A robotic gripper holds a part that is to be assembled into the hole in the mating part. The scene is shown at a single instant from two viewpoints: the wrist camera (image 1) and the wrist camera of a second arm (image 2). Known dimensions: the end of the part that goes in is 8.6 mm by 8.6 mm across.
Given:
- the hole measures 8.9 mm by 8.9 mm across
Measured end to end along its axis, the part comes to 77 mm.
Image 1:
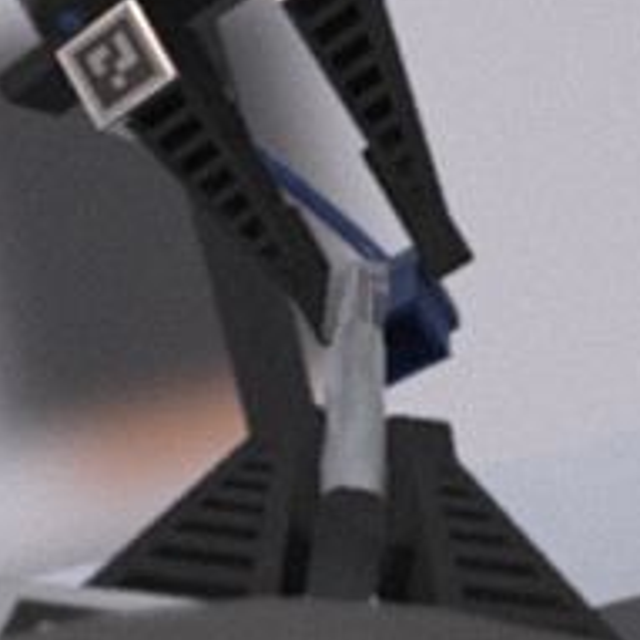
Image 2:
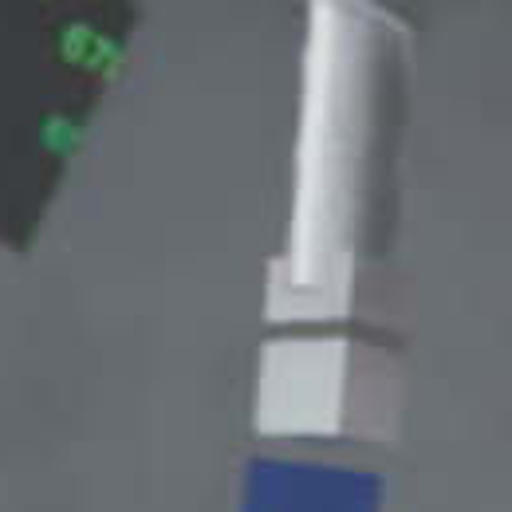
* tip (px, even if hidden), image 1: [356, 285]
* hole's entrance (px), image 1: [400, 344]
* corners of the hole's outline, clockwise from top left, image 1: [363, 334], [411, 309], [437, 354], [390, 377]
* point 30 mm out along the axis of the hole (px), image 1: [398, 429]
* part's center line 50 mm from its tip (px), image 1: [351, 422]
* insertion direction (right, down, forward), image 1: [0.11, -0.39, 0.92]
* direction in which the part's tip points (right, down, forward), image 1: [0.07, -0.36, 0.93]
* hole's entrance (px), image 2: [316, 469]
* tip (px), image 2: [327, 438]
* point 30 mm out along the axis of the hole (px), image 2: [357, 157]
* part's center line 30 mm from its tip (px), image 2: [357, 86]
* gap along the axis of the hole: 2.1 mm
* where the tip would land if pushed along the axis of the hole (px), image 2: [324, 463]
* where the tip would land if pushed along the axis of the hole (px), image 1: [357, 280]
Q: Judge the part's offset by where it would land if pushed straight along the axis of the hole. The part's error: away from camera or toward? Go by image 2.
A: Toward the camera.
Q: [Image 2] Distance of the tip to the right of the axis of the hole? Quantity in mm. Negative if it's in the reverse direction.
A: 0.6
